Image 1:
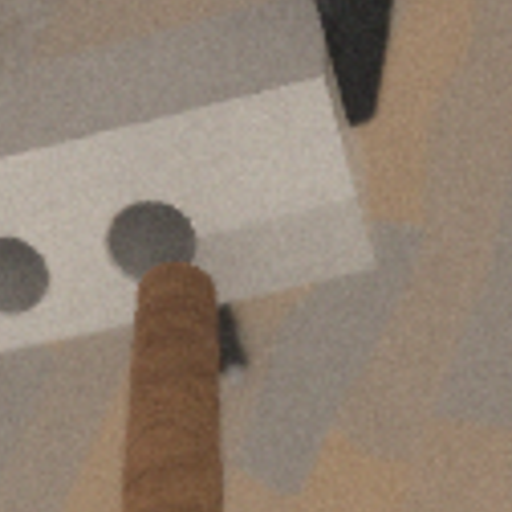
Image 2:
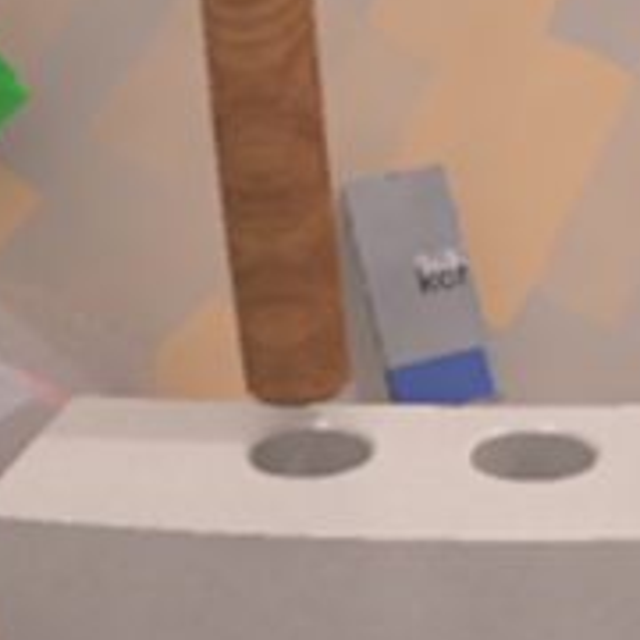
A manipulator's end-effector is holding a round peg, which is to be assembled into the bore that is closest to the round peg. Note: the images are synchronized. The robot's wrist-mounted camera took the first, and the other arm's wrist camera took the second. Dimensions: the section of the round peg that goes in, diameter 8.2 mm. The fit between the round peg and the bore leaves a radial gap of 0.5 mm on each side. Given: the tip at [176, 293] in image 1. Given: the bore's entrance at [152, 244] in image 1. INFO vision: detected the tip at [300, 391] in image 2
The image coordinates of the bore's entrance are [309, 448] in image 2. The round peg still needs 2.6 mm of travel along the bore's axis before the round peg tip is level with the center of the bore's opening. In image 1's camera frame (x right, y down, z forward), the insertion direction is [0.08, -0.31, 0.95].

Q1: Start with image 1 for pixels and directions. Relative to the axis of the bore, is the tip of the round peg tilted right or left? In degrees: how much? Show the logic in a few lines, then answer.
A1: Tip at [176, 293]
30 mm back along its center line: [172, 465]
If it were straight, that would be at [146, 464]
The difference has a component of 25.8 px right
At about 12.16 px/mm, that's 25.8 / 12.16 = 2.1 mm
Its tail end leans asin(2.1 / 30) = 4° that way, so its tip points left
Answer: 4° left
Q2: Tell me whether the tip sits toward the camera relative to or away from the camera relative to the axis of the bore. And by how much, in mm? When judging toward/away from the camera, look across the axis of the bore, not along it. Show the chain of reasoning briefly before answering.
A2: Image 1: tip at [176, 293], bore at [152, 244]
Image 2: tip at [300, 391], bore at [309, 448]
Let g be the gap along the axis, d the offset away from image 1's camera, and s the offset to the right in image 1
s ≈ 3.4 mm
In image 1 it looks 4.3 mm out along the axis: 0.45 g + 0.89 d - 0.02 s = 4.3
In image 2 it looks 4.4 mm out along the axis: 0.91 g + 0.33 d + 0.26 s = 4.4
Solving: g = 2.6 mm, d = 3.6 mm
Answer: 3.6 mm away
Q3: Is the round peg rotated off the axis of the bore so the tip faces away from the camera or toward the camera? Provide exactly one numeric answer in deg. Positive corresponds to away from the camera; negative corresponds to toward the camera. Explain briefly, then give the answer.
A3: If it were straight, the round peg would be seen about 29° from end-on
It's seen about 28° from end-on
Its tail end leans 29 - 28 = 1° toward the camera, so its tip points away from the camera
Answer: 1
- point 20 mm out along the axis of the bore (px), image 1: [129, 342]
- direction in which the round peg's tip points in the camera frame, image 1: [0.00, -0.31, 0.95]
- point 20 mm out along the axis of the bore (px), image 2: [294, 178]
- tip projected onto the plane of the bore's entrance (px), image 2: [302, 422]
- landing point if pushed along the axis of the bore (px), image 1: [178, 281]
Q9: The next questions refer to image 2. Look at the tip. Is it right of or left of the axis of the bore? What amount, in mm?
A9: 0.4 mm left
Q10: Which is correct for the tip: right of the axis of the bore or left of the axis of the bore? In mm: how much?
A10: 0.4 mm left
